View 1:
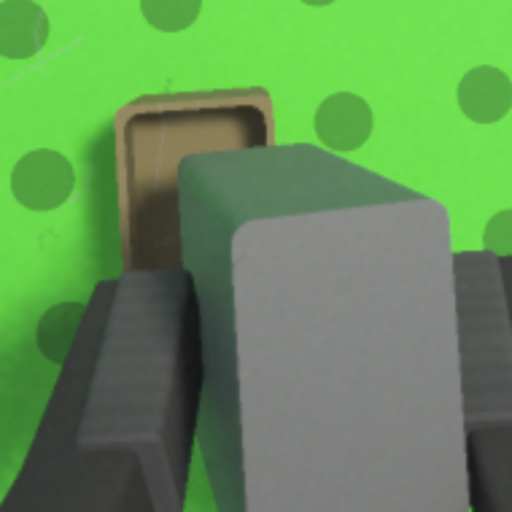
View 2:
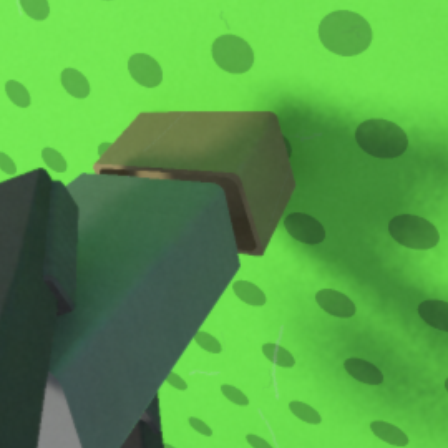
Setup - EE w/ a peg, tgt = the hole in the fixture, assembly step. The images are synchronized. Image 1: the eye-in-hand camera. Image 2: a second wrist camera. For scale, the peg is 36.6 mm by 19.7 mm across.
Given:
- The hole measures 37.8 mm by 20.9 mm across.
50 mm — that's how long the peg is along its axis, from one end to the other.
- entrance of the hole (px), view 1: [201, 236]
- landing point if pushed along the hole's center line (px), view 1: [256, 260]

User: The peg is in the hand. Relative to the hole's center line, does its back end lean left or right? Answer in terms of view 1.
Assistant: right

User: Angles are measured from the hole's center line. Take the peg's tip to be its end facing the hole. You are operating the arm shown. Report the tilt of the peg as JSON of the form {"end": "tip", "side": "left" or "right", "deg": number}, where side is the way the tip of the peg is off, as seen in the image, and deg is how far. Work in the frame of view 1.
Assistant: {"end": "tip", "side": "left", "deg": 9}

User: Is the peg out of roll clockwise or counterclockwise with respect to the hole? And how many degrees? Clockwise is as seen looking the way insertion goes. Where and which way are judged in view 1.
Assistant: 0°
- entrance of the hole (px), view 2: [173, 207]
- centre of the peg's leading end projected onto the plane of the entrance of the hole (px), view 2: [179, 182]
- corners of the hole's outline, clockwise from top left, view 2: [96, 167], [234, 177], [258, 252], [123, 231]

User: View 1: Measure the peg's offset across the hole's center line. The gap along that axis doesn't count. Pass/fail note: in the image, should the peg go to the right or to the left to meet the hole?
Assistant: To the left

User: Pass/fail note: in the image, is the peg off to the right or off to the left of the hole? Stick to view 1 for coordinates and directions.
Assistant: Off to the right

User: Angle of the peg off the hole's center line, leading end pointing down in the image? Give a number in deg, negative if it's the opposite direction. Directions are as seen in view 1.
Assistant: 1
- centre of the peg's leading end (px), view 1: [257, 282]
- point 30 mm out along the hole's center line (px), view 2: [107, 305]
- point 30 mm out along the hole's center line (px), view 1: [189, 291]
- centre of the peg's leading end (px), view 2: [153, 218]
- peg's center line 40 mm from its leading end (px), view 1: [329, 384]
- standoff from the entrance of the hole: 12.4 mm
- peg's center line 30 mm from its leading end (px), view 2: [66, 310]

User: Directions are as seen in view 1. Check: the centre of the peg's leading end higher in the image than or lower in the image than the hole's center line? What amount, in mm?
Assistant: lower, 3.8 mm

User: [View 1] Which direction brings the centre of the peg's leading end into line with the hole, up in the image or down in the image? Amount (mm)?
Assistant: up, 3.8 mm

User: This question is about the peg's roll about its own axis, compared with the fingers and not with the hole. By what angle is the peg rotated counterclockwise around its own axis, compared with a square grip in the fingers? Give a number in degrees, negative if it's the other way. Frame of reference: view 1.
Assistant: 0

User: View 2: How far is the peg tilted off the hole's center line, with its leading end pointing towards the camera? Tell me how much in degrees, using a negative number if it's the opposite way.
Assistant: -7

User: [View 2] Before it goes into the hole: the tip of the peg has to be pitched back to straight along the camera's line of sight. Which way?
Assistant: Toward the lens
